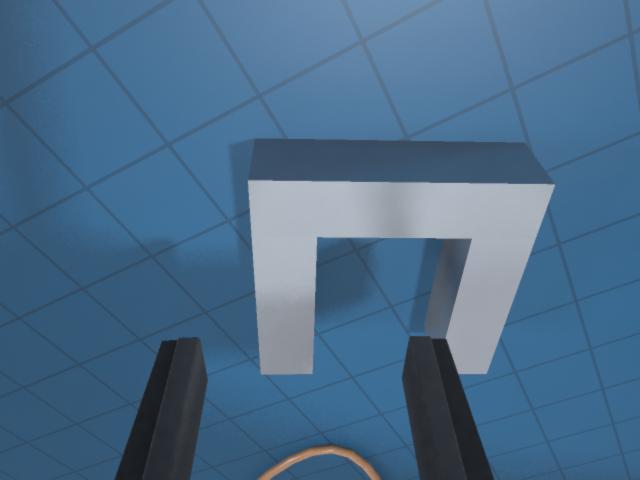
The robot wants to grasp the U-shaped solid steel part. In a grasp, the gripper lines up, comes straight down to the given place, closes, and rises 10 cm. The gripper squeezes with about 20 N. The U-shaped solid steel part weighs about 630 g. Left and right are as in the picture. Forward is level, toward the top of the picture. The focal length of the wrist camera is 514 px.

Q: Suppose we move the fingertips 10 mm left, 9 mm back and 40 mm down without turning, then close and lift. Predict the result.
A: It's held firmly, and lifts cleanly.
